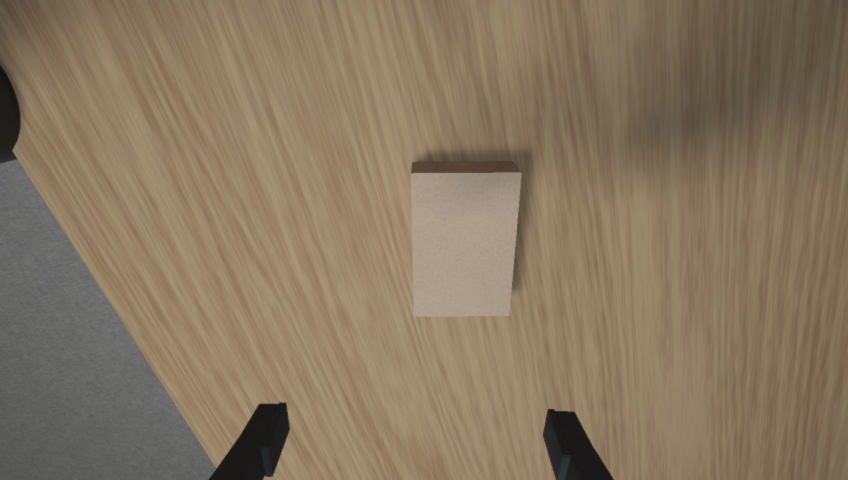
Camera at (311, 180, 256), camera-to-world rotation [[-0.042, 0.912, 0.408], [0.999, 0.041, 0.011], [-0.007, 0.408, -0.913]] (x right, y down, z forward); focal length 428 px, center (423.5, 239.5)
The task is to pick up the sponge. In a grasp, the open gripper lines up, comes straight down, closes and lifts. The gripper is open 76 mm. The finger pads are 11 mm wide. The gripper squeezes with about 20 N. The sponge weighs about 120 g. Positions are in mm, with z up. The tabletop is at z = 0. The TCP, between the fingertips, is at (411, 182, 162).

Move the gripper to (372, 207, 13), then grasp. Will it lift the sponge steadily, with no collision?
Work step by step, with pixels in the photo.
Open fingertips: (403, 166) and (534, 169)
Their height above the table: 13 mm
Way in: clear.
The fingers overlap it by 13 mm from their tips.
Width at the pads: 60 mm
Once gripped, the pads press on it head-on.
Weight: about 120 g
Center of mass: (462, 240), 46 mm horizontally from the middle of where it's gripped
The pads can hold that.
Answer: Yes

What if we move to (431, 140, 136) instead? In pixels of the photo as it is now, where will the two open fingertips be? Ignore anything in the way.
(200, 398) and (406, 403)

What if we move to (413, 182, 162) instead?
(289, 419) and (543, 426)

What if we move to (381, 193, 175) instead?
(308, 368) and (622, 376)

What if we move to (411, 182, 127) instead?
(316, 342) and (521, 347)

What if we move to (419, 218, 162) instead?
(409, 439) and (657, 445)

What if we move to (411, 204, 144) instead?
(371, 376) and (598, 381)
